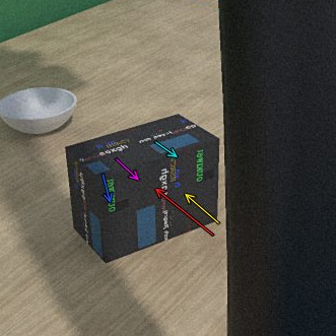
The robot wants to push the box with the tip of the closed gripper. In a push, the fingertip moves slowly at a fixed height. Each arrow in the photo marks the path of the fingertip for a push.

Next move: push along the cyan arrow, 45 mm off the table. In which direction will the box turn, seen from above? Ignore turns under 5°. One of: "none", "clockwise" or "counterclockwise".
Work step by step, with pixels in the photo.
The push goes from [155, 142] to [176, 156].
In the photo, it goes mostly right.
The center of mass is at [143, 185]. Projected to the push's height, it's at [143, 177].
The push's line passes above the center of mass.
Pushing right, above the center of mass, turns it clockwise.
Answer: clockwise
